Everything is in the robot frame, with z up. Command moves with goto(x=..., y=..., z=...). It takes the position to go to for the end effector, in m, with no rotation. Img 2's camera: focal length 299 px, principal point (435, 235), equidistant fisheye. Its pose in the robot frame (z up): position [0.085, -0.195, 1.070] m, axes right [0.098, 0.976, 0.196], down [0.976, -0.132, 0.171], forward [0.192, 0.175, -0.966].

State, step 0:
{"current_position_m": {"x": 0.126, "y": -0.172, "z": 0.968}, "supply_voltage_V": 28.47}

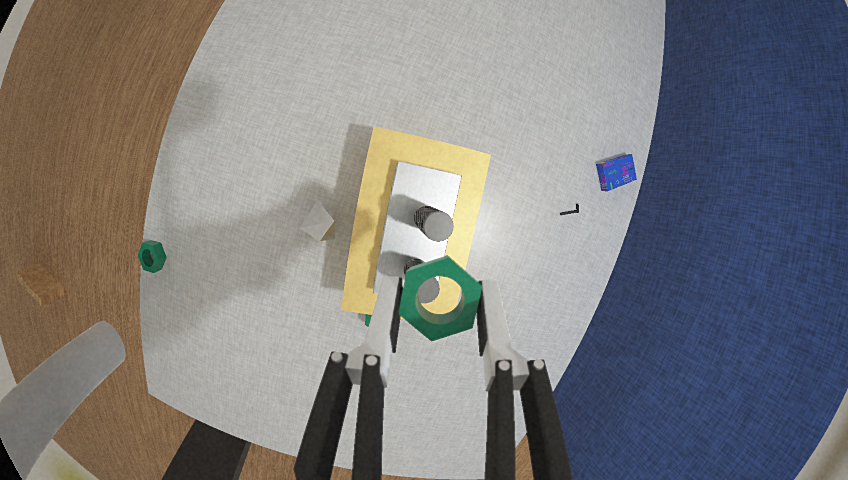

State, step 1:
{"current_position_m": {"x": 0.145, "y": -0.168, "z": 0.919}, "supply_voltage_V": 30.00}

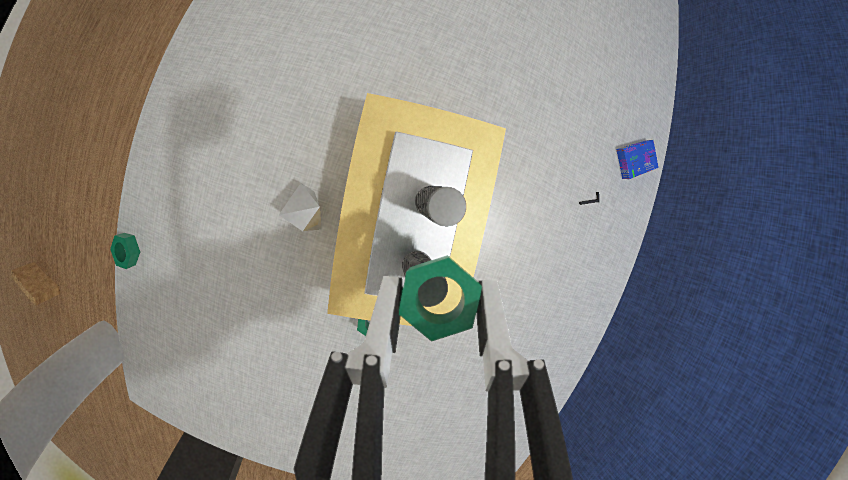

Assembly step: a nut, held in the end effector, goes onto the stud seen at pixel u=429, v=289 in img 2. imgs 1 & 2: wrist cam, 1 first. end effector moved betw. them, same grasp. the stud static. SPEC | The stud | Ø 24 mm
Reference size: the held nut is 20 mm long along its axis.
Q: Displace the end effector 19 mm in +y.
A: goto(x=0.145, y=-0.149, z=0.919)

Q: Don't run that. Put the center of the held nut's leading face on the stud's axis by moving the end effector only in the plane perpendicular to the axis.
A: goto(x=0.146, y=-0.172, z=0.919)
